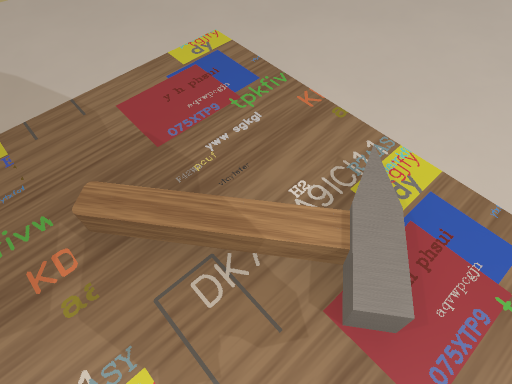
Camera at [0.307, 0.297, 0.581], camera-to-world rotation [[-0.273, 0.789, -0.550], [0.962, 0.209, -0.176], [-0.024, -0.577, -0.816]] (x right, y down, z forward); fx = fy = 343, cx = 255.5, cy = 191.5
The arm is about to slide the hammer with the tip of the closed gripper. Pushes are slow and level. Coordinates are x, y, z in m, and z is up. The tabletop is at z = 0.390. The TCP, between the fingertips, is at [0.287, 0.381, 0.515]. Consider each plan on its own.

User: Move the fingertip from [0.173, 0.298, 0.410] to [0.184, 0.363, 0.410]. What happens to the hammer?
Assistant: It slides, and turns clockwise by about 50° (seen from above).

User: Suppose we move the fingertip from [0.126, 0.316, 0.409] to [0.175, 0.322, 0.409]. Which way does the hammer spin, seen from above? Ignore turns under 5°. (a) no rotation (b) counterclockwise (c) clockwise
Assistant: c

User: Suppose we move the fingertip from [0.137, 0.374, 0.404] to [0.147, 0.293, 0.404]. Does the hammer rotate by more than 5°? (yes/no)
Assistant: yes

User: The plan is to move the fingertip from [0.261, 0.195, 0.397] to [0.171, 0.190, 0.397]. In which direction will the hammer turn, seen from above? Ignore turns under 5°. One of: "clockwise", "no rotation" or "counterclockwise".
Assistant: clockwise

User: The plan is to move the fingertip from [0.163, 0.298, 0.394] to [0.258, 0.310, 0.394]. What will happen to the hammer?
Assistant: It slides, and turns counterclockwise by about 60° (seen from above).
